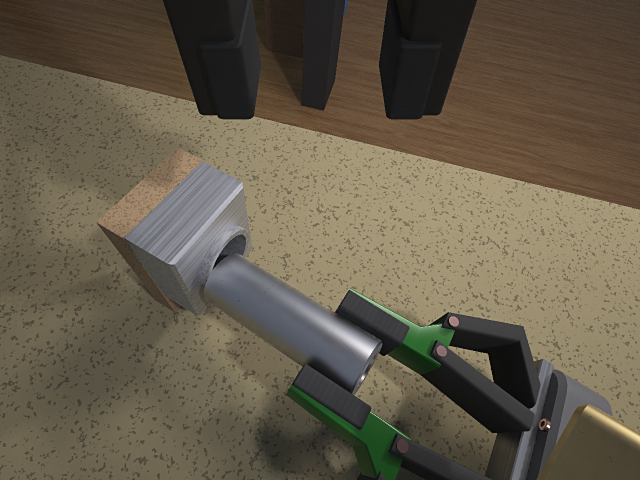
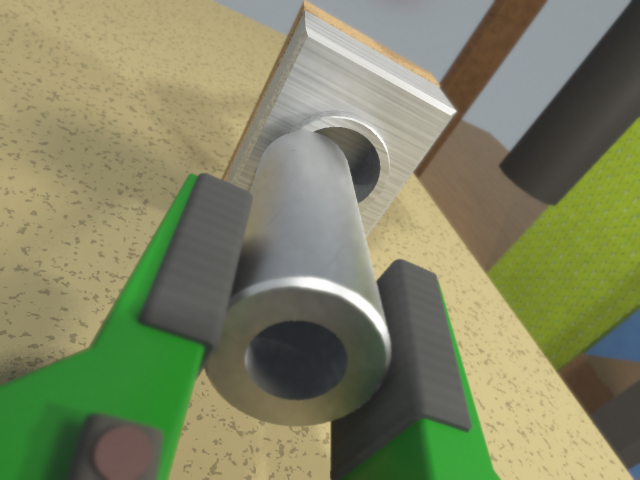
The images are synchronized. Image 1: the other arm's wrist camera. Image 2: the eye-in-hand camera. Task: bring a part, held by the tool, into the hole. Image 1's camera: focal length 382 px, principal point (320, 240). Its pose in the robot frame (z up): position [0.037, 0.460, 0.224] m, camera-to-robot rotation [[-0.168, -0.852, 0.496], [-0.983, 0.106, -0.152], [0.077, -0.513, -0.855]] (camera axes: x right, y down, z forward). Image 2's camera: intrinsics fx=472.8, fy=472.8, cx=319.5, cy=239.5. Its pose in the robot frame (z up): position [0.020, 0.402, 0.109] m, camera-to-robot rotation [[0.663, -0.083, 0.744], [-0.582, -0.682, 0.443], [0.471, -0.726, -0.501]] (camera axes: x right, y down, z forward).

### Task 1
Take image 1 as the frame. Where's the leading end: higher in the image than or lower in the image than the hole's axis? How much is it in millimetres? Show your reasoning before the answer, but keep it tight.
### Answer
Leading end at (224, 278), hole at (229, 259)
Gap along the axis ≈ 2.3 mm
Pushed straight in, it lands at (221, 275)
Its miss has a component of 18.2 px toward the bottom of the picture
Scale that way ≈ 2.08 px/mm
Offset = 18.2 / 2.08 = 8.8 mm
Answer: 8.8 mm lower
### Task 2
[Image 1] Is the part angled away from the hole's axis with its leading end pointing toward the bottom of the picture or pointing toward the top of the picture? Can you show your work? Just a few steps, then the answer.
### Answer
Leading end at (224, 278)
50 mm back along its center line: (308, 332)
If it were straight, that would be at (313, 329)
The difference has a component of 4.3 px toward the bottom of the picture
At about 2.25 px/mm, that's 4.3 / 2.25 = 1.9 mm
Its back end leans asin(1.9 / 50) = 2° that way, so its leading end points toward the top of the picture
Answer: Up
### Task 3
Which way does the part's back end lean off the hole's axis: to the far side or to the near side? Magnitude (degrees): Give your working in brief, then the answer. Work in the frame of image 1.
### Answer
If it were straight, the part would be seen about 69° from end-on
It's seen about 61° from end-on
Its back end leans 69 - 61 = 8° to the near side, so its leading end points to the far side
Answer: 8° to the near side
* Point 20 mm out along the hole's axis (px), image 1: (263, 279)
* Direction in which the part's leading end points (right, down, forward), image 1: [-0.83, -0.45, 0.35]
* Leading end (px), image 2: (303, 177)
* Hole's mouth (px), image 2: (333, 171)
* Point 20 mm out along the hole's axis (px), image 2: (338, 206)
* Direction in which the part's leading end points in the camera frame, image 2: [-0.02, -0.45, 0.89]
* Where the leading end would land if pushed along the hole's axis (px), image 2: (303, 173)
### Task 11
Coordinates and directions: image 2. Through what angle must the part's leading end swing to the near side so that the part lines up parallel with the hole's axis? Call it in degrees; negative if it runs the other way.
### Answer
9
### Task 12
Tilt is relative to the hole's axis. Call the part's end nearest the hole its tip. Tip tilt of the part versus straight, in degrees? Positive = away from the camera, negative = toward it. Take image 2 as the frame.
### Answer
+9°
